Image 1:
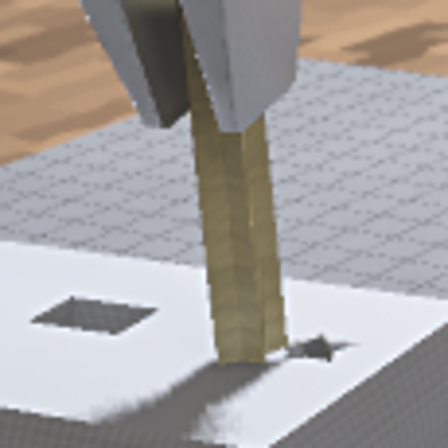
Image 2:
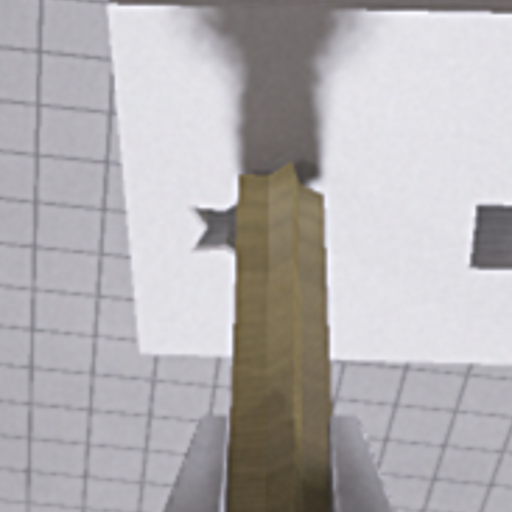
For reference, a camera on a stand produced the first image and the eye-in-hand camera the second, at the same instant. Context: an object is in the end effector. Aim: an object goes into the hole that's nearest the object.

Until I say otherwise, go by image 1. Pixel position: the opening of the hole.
(311, 347)

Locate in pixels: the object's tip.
(248, 352)

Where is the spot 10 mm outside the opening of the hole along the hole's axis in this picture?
(308, 281)

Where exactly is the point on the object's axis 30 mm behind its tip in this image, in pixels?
(227, 149)

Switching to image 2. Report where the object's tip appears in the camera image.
(277, 193)

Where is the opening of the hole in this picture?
(234, 230)

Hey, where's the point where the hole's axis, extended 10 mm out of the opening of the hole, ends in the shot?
(229, 298)

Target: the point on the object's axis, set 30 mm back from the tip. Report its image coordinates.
(276, 418)

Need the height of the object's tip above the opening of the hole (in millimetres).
2 mm

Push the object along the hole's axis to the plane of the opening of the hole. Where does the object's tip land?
(277, 184)

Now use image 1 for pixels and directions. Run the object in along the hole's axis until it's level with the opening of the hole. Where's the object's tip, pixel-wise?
(249, 362)

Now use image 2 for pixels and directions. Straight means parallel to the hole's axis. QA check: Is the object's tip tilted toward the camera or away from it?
The tip is tilted 2° away from the camera.

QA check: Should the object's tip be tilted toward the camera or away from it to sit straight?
The tip should be tilted 2° toward the camera.

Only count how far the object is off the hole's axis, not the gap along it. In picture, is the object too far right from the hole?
Yes

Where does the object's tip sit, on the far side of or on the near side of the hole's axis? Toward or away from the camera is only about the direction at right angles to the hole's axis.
Near side

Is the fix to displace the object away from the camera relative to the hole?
Yes

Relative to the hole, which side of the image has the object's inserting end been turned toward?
Left

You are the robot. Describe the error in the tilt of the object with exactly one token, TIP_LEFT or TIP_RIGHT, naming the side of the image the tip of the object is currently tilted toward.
TIP_LEFT
